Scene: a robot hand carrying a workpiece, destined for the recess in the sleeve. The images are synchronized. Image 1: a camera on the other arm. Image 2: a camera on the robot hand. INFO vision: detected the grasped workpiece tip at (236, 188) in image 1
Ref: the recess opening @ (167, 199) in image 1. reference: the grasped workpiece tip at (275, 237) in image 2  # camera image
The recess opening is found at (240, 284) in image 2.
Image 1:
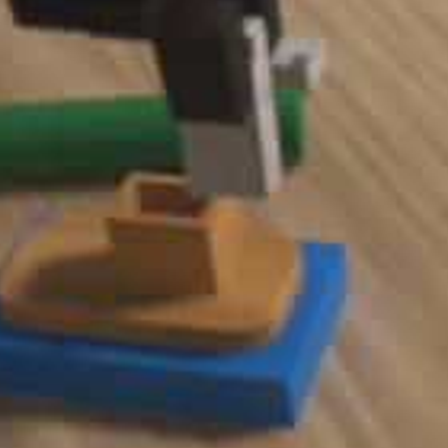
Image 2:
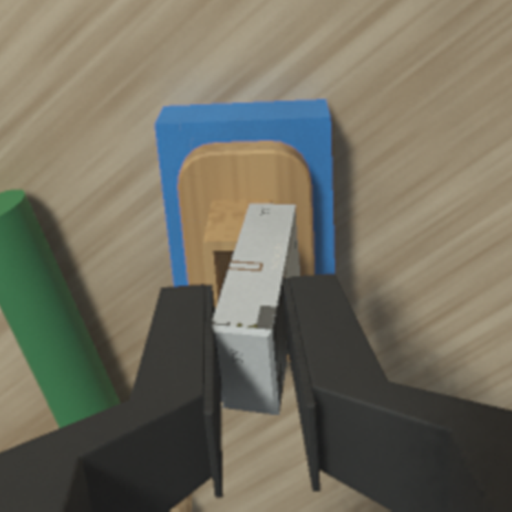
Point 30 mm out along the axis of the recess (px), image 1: (141, 68)
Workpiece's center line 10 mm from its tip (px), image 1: (229, 140)
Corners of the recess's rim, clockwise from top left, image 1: (136, 179), (217, 187), (200, 219), (116, 211)
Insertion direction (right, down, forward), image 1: [0.06, 0.81, 0.58]
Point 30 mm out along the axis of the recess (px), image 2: (231, 397)
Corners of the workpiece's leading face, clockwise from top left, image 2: (253, 204), (292, 206), (297, 269), (259, 267)
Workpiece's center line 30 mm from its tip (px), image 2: (248, 360)
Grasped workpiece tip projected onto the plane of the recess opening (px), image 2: (275, 208)
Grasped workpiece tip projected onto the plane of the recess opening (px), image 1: (243, 233)

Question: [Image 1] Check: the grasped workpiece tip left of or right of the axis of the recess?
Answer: Right

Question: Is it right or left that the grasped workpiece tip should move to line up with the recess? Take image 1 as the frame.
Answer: Left

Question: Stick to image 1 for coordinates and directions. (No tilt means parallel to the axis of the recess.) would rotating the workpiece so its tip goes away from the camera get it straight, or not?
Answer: yes

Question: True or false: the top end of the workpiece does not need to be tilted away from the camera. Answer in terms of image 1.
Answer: True

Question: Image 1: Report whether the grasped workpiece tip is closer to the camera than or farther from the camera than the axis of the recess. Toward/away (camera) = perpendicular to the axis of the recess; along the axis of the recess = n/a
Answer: Closer

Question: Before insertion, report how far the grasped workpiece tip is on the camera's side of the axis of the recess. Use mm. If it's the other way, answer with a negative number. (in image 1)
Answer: 15.6

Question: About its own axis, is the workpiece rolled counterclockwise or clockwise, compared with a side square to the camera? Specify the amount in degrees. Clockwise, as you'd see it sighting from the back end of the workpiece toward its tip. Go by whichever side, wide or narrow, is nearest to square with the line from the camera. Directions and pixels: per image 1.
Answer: Clockwise, 21.8°
